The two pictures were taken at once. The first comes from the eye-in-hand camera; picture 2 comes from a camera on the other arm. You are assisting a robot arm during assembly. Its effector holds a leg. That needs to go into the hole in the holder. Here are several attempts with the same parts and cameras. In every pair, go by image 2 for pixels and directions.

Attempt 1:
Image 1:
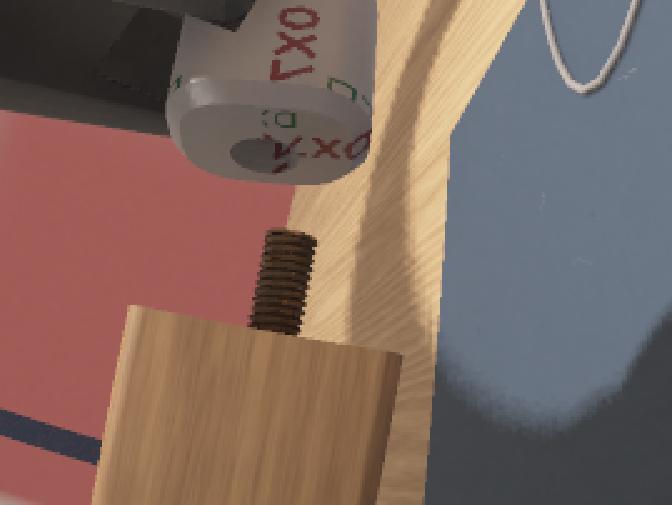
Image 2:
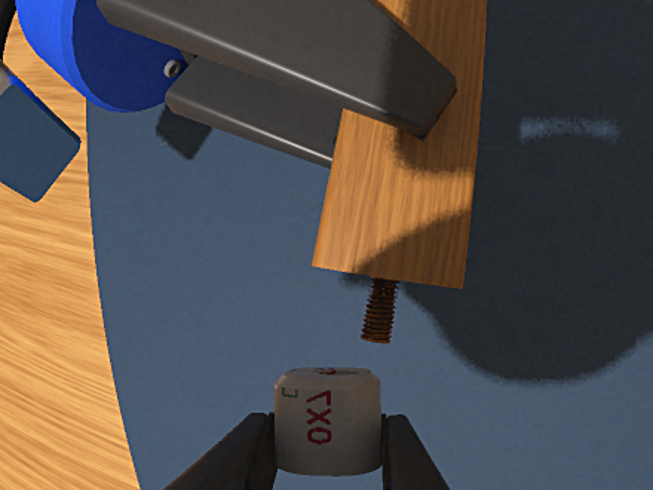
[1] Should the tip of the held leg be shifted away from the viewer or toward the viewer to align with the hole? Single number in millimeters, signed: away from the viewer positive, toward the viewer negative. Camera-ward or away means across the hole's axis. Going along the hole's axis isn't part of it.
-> -3.2
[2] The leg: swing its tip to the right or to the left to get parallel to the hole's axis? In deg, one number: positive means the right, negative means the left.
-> 10

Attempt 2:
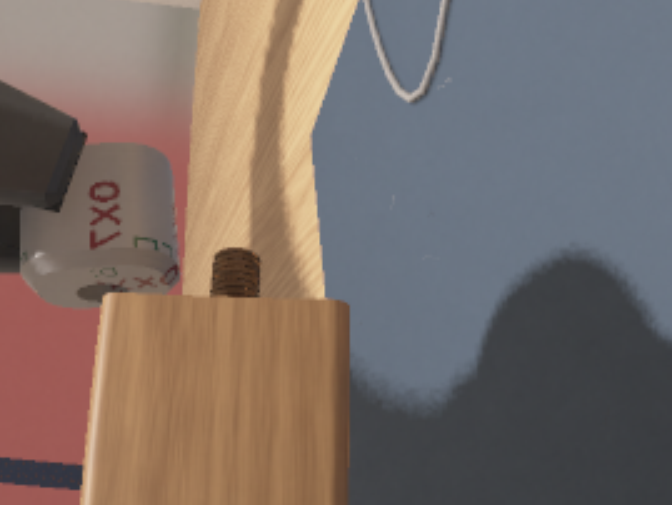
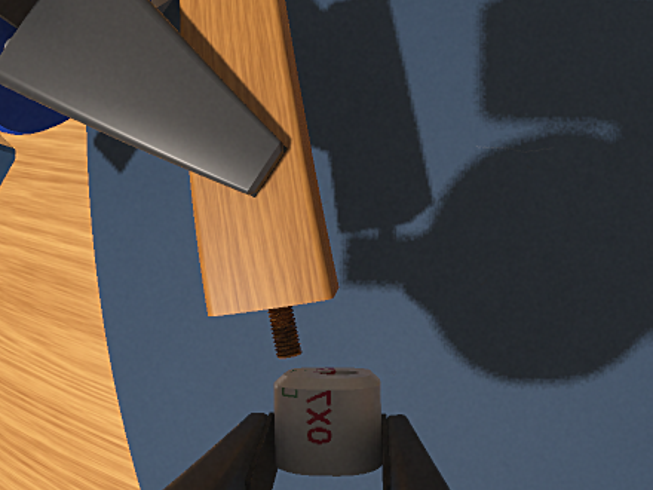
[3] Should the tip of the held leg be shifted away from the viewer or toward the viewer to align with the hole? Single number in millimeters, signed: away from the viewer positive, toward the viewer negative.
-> -20.2
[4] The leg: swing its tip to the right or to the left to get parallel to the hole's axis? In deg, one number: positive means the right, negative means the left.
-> -11

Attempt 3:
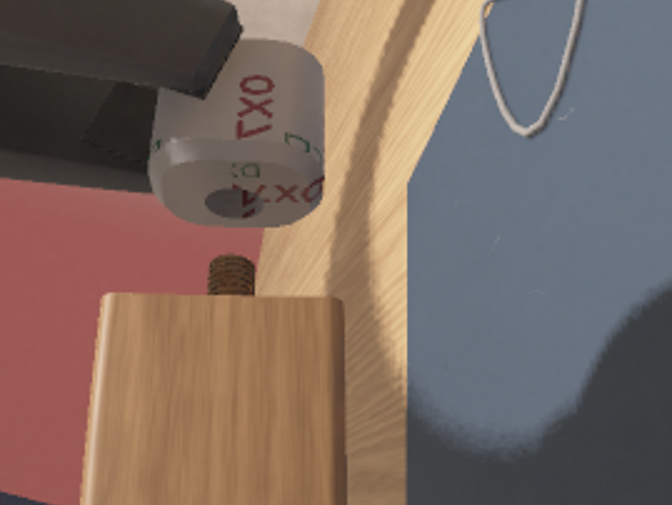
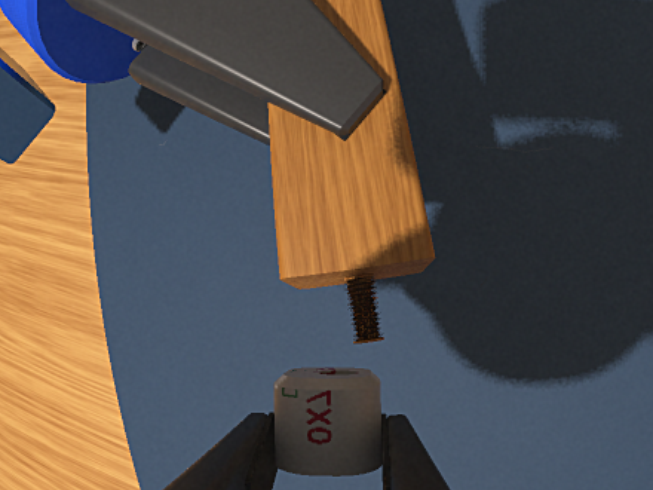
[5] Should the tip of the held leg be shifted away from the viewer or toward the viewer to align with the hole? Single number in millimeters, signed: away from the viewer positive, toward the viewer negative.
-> 0.5
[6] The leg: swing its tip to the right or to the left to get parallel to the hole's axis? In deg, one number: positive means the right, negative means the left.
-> -7
